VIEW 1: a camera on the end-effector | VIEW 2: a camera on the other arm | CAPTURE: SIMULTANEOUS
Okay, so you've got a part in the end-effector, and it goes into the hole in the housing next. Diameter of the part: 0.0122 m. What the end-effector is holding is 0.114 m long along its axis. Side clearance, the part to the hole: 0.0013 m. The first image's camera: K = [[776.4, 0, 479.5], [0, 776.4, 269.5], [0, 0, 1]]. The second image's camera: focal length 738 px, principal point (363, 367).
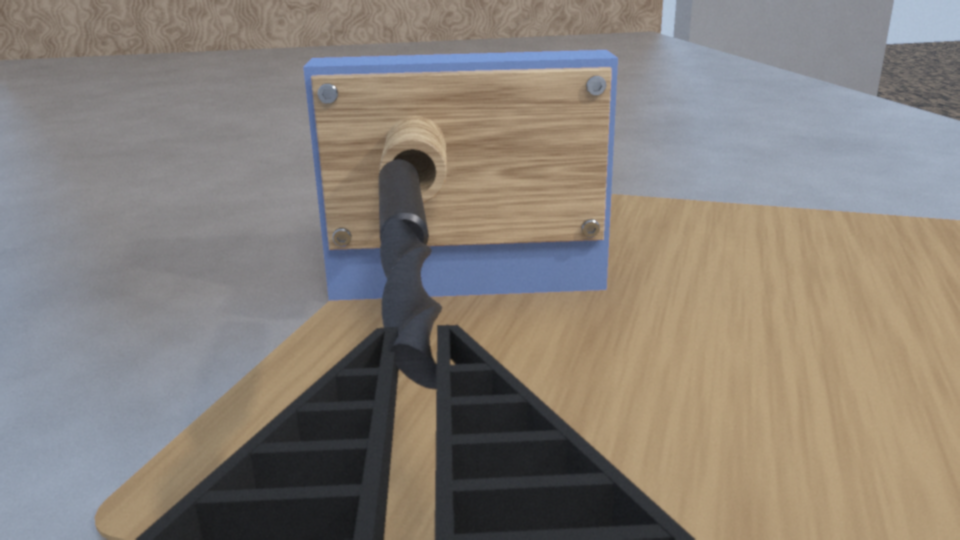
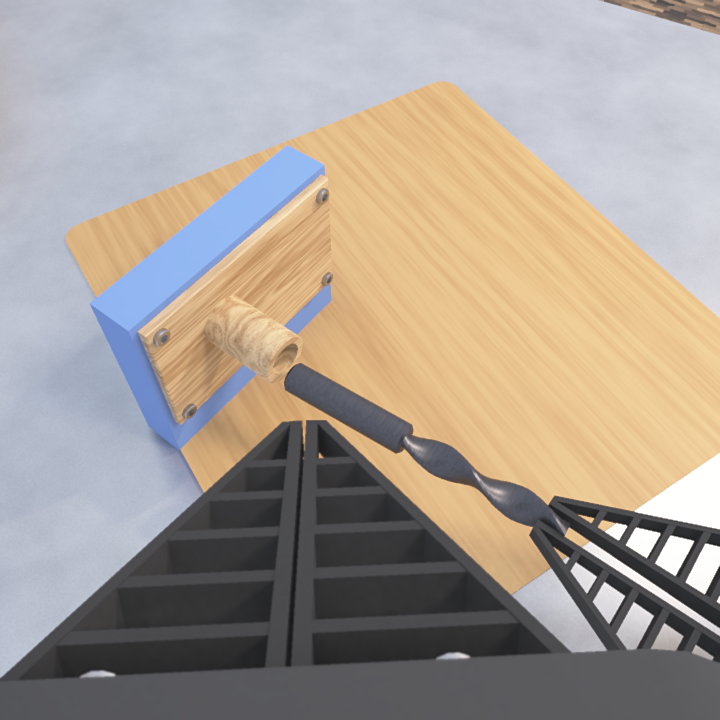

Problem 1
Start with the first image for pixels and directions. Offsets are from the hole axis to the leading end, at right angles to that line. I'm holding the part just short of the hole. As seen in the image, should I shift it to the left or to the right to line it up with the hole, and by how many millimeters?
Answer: To the right, 4 mm
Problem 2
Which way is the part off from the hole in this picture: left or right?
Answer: left
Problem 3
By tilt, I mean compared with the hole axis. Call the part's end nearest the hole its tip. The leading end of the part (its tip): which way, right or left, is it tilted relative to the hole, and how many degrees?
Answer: Left, 5°
